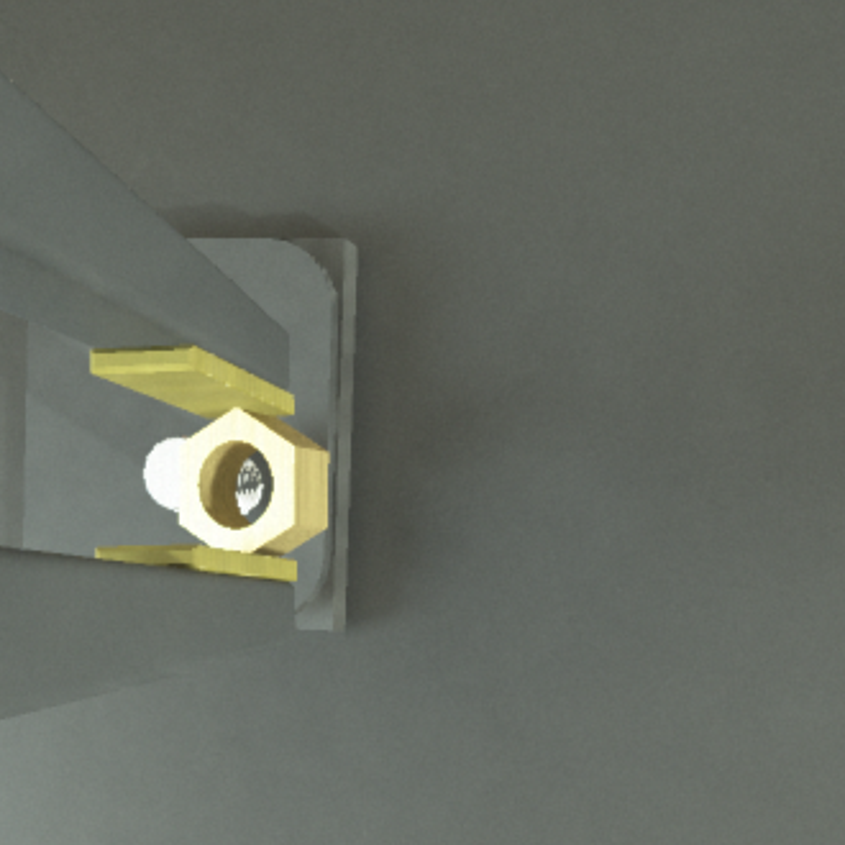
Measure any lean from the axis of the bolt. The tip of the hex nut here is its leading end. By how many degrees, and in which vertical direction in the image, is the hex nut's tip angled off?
4° up
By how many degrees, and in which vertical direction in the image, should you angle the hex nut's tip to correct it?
4° down
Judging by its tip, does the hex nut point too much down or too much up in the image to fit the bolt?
up
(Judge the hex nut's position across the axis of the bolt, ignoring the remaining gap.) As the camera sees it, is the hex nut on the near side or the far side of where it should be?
the near side
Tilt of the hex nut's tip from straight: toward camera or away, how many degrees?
Toward, 9°
